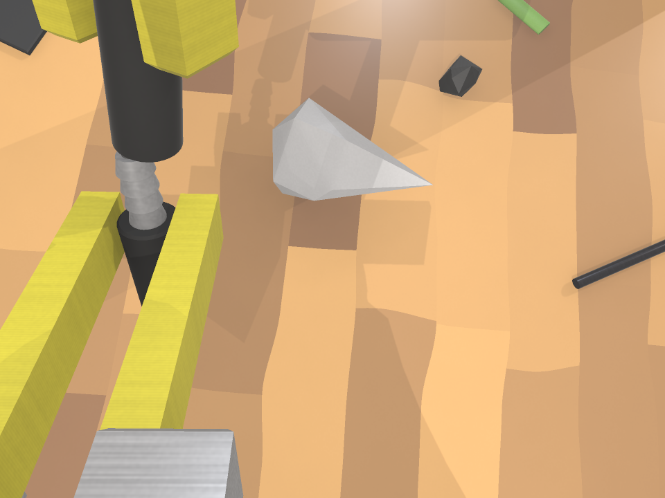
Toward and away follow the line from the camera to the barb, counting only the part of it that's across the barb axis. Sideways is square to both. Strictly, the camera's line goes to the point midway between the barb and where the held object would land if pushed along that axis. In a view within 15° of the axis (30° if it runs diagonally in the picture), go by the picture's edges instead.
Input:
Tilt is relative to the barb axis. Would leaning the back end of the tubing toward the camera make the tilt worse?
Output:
Yes

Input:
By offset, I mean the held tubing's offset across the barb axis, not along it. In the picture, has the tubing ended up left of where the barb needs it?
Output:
No

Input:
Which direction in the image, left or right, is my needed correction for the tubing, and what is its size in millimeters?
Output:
Left, 3.6 mm

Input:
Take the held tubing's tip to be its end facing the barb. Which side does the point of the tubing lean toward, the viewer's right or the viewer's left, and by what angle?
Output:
The viewer's left, 6.5°

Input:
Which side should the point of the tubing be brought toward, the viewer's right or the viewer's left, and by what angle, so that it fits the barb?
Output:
The viewer's right, 6.5°
